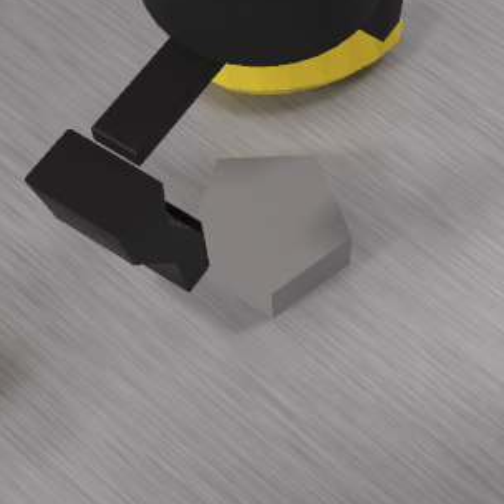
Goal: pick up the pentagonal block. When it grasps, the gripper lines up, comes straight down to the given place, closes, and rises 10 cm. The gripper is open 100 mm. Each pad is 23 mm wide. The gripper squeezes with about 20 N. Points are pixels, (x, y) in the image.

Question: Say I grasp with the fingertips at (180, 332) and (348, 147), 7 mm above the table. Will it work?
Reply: Yes
